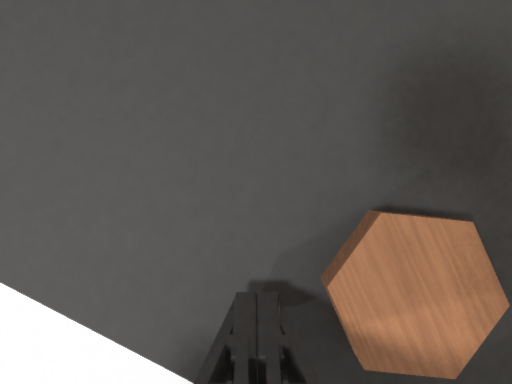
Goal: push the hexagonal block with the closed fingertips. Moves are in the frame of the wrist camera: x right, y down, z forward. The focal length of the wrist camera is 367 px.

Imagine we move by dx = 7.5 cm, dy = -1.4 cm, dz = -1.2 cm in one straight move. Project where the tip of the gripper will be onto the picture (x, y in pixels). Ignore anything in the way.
[505, 273]

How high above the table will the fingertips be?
1.8 cm

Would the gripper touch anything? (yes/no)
yes
